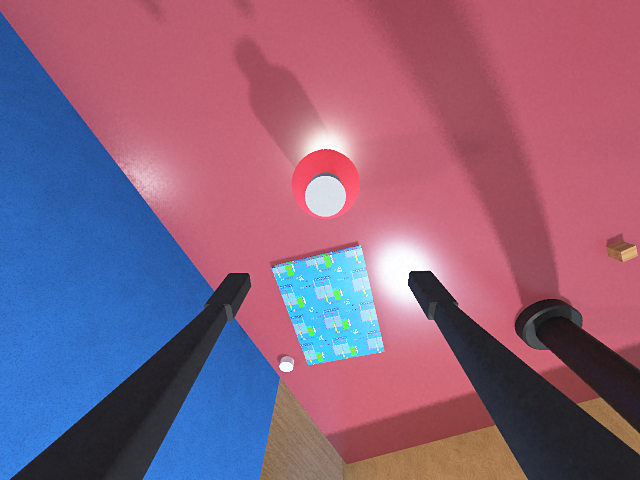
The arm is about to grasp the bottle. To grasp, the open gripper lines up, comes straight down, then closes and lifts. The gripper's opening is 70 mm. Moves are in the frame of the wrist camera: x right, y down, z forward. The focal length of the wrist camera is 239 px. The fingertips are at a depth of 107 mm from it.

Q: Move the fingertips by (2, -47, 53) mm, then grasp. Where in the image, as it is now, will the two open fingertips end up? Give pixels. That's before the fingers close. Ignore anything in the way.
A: (276, 197) and (380, 195)

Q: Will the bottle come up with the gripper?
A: No.

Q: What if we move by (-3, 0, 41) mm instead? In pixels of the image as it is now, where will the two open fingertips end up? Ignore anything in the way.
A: (264, 269) and (377, 267)

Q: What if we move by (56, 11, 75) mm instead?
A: (352, 277) and (445, 276)

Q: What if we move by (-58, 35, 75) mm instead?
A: (203, 309) and (294, 308)

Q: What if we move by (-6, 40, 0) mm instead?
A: (238, 367) and (395, 367)

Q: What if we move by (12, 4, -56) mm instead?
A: (230, 343) and (567, 342)

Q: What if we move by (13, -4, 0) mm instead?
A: (279, 270) and (437, 268)

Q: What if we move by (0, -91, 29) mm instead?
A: (265, 111) and (389, 106)

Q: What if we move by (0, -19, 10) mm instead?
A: (256, 238) and (400, 235)
